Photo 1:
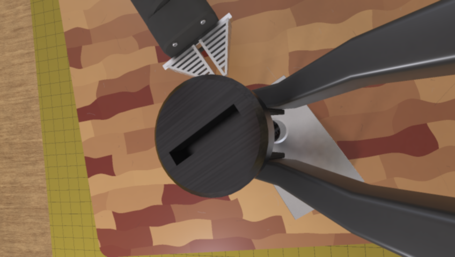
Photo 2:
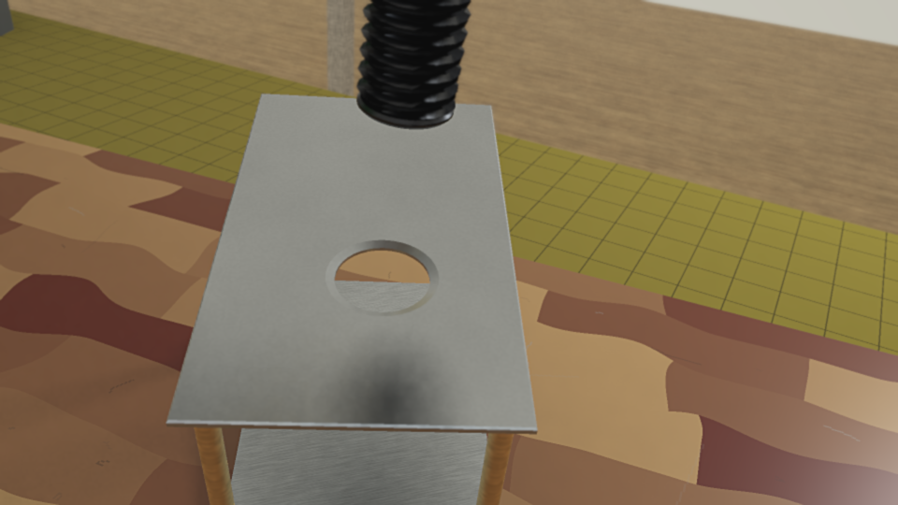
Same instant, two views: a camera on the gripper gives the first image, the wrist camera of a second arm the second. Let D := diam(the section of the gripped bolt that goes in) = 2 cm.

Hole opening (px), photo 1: x=275, y=130
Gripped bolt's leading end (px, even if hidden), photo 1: x=268, y=131
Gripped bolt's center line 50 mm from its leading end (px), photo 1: x=255, y=132
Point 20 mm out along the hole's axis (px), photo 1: x=272, y=128
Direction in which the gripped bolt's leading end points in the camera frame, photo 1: [0.32, 0.00, 0.95]
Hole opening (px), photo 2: x=382, y=276
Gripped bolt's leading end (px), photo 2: x=405, y=108
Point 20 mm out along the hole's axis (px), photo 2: x=384, y=205
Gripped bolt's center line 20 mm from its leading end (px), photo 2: x=417, y=8
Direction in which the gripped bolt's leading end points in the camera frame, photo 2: [-0.14, 0.81, 0.57]
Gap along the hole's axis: 41.1 mm
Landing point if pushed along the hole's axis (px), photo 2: x=397, y=264
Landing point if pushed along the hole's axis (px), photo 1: x=274, y=135
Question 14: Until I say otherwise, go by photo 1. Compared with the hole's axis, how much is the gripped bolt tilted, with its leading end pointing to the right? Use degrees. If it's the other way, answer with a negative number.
1
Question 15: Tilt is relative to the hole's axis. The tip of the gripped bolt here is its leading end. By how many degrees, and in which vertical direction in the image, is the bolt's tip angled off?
6° up
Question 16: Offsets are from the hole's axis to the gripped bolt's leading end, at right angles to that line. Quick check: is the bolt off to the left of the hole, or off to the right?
It's off to the left.
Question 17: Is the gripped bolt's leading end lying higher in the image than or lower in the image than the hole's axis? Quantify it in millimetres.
Lower, 5.2 mm
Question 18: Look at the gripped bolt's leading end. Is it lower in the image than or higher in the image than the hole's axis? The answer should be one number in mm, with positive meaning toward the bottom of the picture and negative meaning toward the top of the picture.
5.2
